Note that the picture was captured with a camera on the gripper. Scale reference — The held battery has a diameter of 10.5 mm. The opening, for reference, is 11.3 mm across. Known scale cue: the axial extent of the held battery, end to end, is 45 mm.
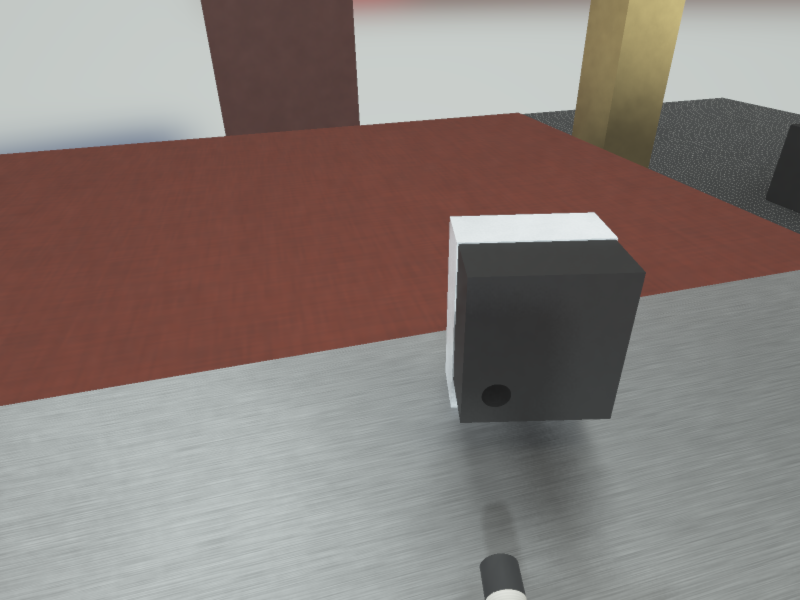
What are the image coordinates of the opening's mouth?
(496, 395)
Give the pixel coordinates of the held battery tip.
(498, 564)
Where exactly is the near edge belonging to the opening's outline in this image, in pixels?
(494, 384)
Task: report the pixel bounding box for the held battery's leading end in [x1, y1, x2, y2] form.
[480, 552, 517, 575]
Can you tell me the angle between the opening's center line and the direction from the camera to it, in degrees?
42
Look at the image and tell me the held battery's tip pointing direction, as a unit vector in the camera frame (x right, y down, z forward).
[-0.01, -0.50, 0.86]
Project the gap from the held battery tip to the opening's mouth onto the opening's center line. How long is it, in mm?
67 mm
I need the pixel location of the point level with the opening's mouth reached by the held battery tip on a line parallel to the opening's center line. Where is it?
(466, 397)
